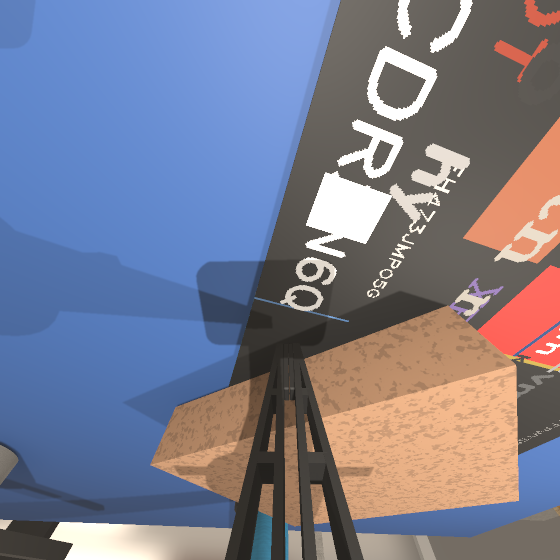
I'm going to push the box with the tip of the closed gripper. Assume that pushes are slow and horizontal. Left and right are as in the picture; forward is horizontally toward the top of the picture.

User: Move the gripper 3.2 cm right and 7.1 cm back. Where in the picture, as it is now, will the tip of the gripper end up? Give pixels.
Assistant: [332, 418]

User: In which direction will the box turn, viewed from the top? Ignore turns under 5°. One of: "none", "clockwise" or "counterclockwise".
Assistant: none
